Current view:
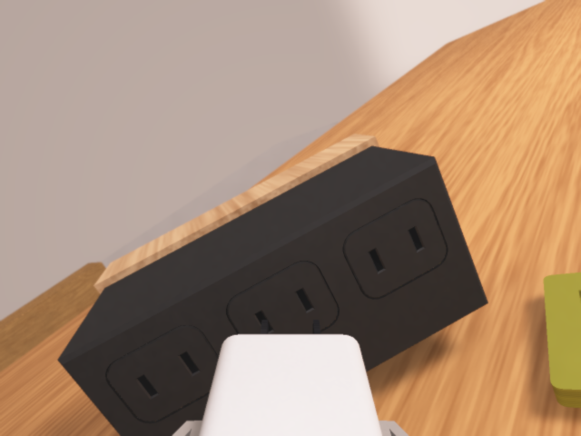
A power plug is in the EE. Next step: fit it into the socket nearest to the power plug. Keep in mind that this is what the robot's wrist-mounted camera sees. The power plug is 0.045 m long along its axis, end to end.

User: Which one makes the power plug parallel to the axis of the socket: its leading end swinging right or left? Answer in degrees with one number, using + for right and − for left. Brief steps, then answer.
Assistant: Leading end at [290, 329]
30 mm back along its center line: [290, 429]
If it were straight, that would be at [320, 415]
The difference has a component of 33.7 px left
At about 5.63 px/mm, that's 33.7 / 5.63 = 6.0 mm
Its back end leans asin(6.0 / 30) = 12° that way, so its leading end points right
Answer: -12

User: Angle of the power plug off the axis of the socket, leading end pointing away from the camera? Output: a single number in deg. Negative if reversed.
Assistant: -2

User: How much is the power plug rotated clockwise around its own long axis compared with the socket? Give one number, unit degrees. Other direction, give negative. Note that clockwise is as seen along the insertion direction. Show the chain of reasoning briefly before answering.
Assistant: Across its leading end, its midline runs from [262, 329] to [318, 329]
Matched to the socket, that would run from [265, 339] to [316, 318]
So it's rolled about 26° clockwise
Answer: 26

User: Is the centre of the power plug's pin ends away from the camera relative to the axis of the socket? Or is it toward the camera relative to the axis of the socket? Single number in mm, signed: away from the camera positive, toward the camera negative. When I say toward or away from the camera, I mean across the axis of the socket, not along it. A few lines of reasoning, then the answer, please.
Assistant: Leading end at [290, 329], socket at [284, 311]
Gap along the axis ≈ 9.5 mm
Pushed straight in, it lands at [284, 311]
Its miss has a component of 0.0 px toward the camera
Scale that way ≈ 3.26 px/mm
Offset = 0.0 / 3.26 = 0.0 mm
Answer: 0.0

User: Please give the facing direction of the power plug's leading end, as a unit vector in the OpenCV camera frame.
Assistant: [0.00, -0.33, 0.94]

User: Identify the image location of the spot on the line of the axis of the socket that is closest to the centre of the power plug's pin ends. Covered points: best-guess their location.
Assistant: [290, 329]
